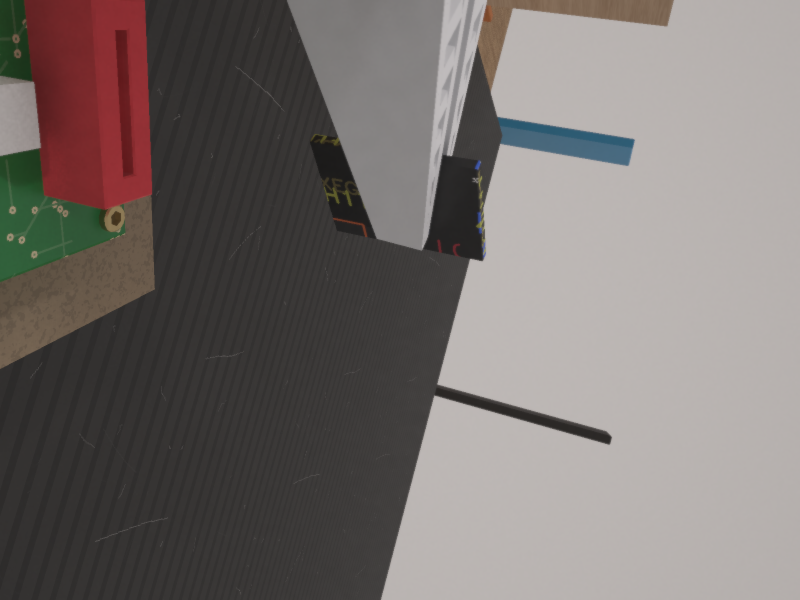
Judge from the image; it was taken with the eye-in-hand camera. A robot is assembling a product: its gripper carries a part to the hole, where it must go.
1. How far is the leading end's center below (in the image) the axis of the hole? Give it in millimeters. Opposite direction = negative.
+7.2

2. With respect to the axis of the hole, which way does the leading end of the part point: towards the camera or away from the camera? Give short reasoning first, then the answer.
Leading end at (325, 185)
30 mm back along its center line: (471, 212)
If it were straight, that would be at (473, 215)
The difference has a component of 1.8 px towards the camera
At about 1.1 px/mm, that's 1.8 / 1.1 = 1.6 mm
Its back end leans asin(1.6 / 30) = 3° that way, so its leading end points away from the camera
Answer: Away

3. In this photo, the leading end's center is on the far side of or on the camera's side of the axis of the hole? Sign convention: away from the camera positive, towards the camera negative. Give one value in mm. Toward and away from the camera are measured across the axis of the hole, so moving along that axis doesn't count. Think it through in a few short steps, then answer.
Leading end at (325, 185), hole at (126, 106)
Gap along the axis ≈ 29.4 mm
Pushed straight in, it lands at (197, 159)
Its miss has a component of 77.4 px away from the camera
Scale that way ≈ 3.32 px/mm
Offset = 77.4 / 3.32 = 23.3 mm
Answer: +23.3

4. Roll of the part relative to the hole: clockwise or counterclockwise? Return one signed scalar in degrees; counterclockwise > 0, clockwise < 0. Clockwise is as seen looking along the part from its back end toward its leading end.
+32
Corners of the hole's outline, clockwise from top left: (116, 30), (128, 30), (135, 174), (124, 177)
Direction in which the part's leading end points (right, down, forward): [-0.92, -0.22, 0.32]
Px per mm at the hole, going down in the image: 5.9
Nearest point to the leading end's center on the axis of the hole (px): (275, 133)
